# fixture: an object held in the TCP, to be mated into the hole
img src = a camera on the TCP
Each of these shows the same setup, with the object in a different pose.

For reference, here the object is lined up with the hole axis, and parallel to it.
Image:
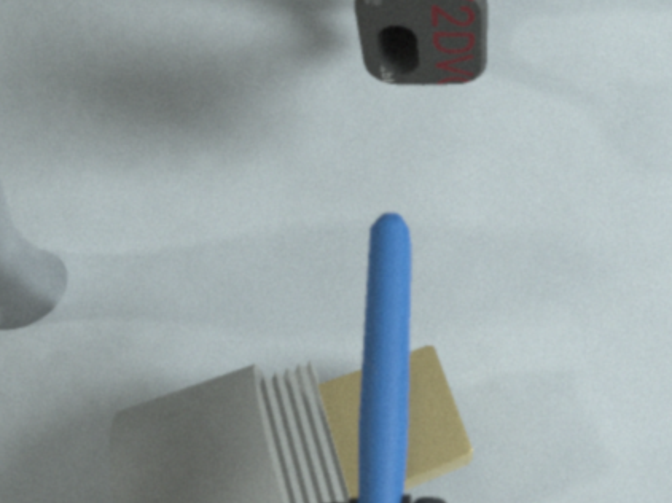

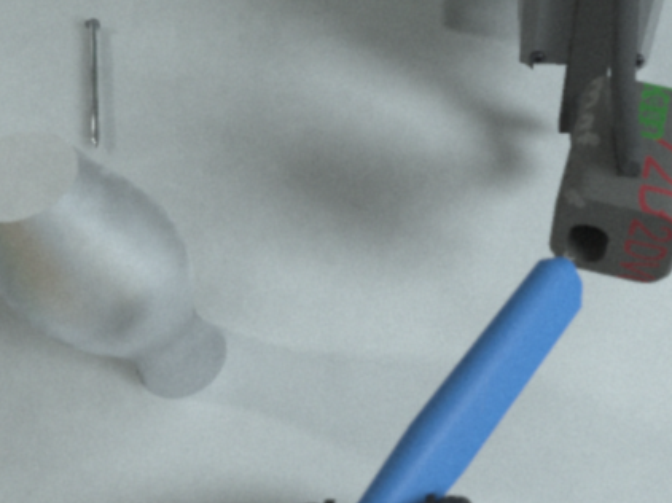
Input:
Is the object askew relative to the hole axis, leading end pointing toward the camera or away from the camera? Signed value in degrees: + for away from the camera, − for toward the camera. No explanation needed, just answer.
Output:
+1.0
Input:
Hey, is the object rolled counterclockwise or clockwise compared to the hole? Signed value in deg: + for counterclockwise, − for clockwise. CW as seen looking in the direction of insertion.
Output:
+31.5

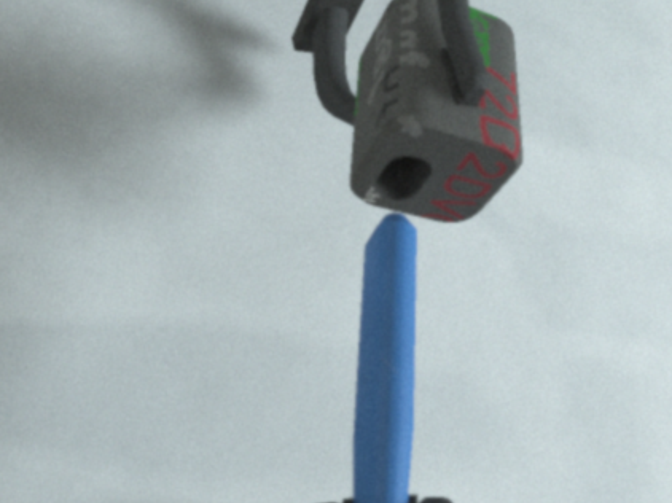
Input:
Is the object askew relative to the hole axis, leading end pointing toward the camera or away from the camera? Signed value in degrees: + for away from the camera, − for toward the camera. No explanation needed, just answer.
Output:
0.0
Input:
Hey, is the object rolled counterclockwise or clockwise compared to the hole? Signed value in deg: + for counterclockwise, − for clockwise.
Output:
-1.0

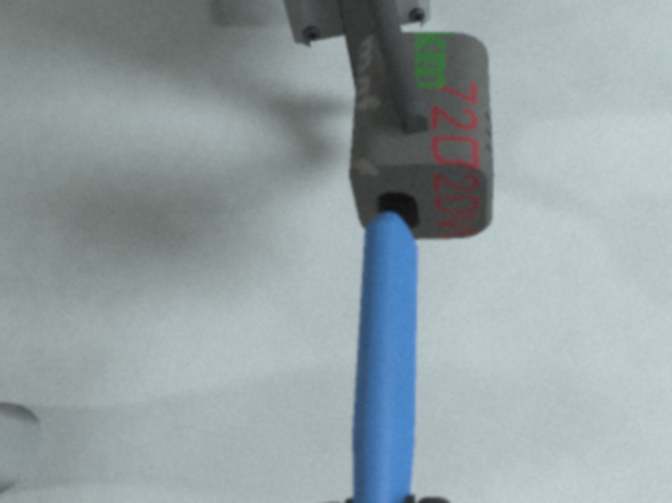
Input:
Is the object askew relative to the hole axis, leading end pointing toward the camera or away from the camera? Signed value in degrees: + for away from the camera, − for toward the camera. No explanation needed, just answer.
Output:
0.0
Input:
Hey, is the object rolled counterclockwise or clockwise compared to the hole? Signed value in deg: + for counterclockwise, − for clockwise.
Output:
+19.3

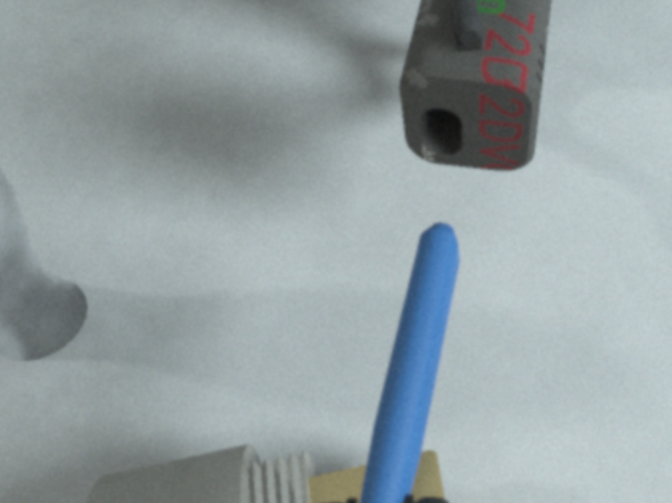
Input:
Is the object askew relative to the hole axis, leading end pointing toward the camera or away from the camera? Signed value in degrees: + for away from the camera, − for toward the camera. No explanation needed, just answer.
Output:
+2.2
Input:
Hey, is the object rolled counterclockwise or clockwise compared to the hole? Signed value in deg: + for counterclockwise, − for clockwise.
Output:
+2.5

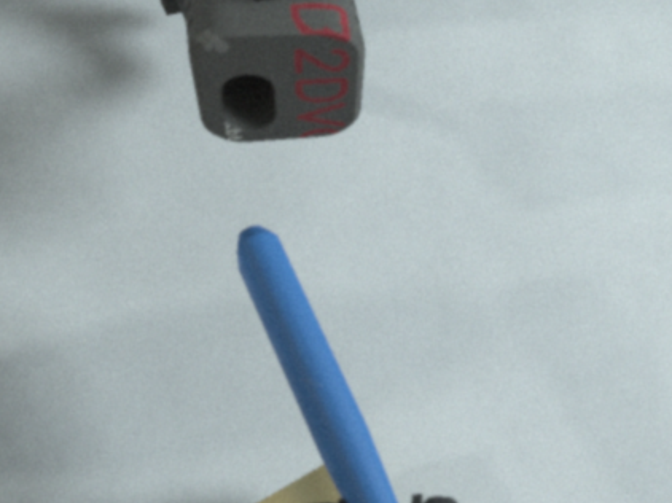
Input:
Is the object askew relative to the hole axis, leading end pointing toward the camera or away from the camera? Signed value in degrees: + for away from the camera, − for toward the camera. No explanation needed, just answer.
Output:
-1.0
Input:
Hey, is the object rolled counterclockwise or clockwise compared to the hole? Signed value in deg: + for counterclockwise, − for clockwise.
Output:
-1.8

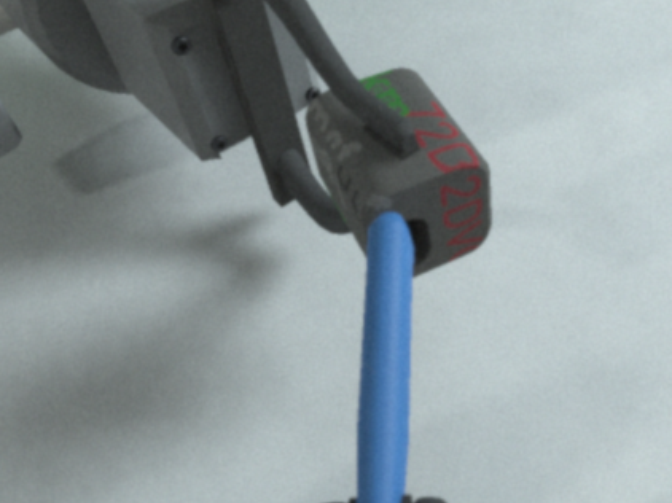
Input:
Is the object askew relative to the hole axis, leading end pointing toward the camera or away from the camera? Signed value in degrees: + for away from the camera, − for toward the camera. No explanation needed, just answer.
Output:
-2.8
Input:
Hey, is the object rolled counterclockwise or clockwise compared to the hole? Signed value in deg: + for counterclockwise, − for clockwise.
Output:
+4.1

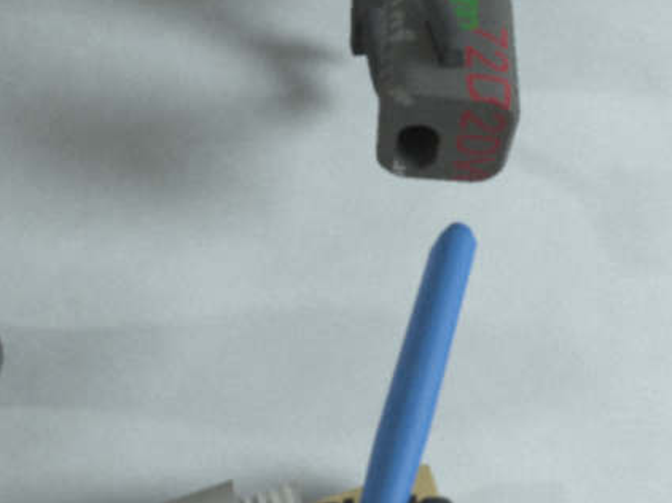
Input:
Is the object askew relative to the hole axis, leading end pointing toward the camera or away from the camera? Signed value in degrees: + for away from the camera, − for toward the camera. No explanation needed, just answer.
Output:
+1.3
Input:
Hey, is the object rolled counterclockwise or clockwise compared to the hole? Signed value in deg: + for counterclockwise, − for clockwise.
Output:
-10.8
